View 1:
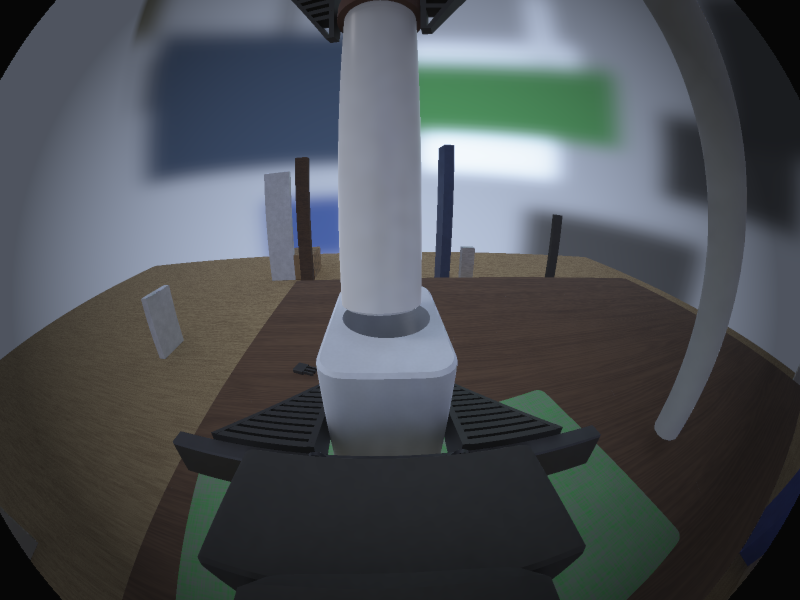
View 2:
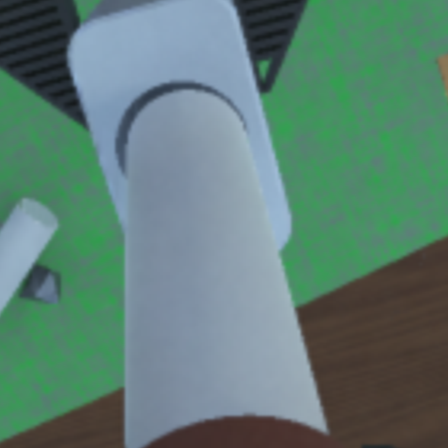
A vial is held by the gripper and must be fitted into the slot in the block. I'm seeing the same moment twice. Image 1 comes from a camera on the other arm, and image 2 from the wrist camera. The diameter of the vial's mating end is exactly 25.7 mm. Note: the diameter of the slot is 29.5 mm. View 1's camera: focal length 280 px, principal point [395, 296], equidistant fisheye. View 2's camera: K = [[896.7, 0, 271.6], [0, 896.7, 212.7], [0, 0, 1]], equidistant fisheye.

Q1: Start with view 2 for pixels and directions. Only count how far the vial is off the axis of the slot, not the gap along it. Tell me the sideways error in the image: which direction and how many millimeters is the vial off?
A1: Right, 1.0 mm

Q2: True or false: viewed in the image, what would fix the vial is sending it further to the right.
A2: False

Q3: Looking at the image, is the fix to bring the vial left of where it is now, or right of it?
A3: The fix is to bring it left.

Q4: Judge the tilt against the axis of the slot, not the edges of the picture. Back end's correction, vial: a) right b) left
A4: b

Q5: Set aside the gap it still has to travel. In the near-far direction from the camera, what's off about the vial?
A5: It's too near the camera.

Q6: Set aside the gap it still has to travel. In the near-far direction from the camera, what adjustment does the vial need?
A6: Move it farther from the camera.

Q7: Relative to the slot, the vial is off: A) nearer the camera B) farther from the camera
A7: A

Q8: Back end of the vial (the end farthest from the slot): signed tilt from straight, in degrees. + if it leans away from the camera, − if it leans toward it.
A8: 8°
